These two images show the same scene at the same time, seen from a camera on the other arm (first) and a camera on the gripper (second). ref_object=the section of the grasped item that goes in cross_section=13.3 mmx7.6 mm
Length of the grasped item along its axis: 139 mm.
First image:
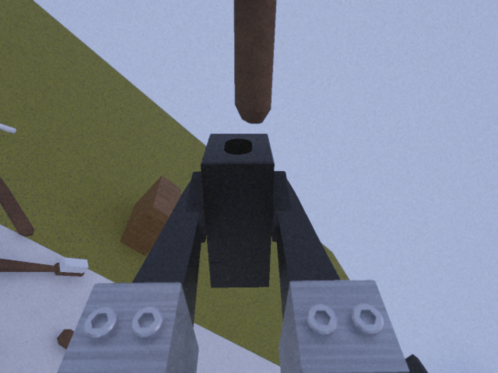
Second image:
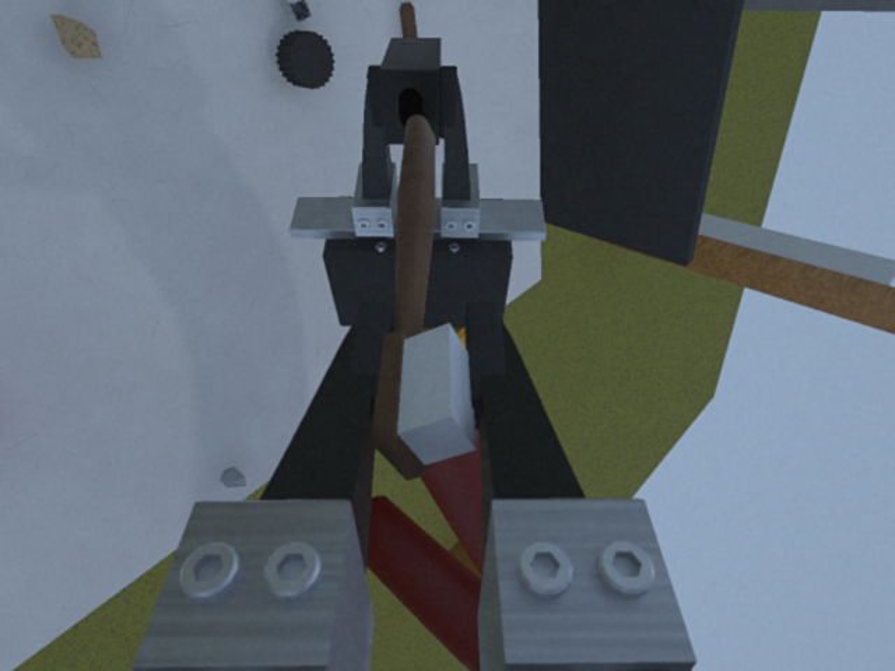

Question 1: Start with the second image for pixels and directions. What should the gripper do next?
Turn the grasped item 26 degrees clockwise, as seen from its rear end. Move the grasped item 5 mm left and 3 mm toward the camera. Then slide it straight in.
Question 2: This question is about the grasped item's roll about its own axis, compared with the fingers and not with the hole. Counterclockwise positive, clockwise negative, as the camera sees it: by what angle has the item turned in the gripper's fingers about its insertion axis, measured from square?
26°
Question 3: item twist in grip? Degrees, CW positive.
-26°
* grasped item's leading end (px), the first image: [251, 120]
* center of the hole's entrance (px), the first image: [238, 146]
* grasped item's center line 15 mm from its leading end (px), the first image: [253, 64]
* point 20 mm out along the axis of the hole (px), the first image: [237, 79]
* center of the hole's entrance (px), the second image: [410, 109]
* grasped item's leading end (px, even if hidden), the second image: [421, 129]
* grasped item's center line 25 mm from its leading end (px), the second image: [419, 159]
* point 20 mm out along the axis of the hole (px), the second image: [407, 129]
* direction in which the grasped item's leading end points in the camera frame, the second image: [-0.01, -0.66, 0.75]
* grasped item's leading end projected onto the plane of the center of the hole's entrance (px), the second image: [422, 120]
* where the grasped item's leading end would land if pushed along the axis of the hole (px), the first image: [251, 150]
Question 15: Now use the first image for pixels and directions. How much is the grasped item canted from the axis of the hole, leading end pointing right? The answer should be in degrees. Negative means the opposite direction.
-1
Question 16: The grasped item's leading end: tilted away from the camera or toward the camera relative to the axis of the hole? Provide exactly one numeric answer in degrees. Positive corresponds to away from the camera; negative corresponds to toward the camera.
+1
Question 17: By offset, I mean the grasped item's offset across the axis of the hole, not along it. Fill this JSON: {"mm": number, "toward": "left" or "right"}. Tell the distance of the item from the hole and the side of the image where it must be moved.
{"mm": 4, "toward": "left"}
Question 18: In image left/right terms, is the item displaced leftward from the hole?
No
